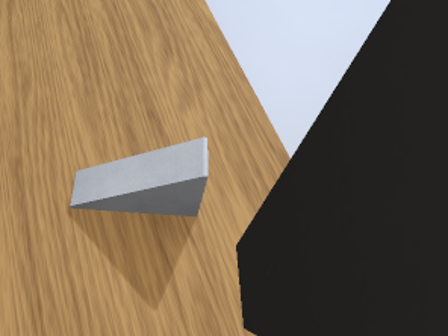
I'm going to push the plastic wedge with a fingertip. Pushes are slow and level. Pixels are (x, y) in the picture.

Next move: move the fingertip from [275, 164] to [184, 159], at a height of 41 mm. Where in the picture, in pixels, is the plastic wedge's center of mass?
[154, 182]

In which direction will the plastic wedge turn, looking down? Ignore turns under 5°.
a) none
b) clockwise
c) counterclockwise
a
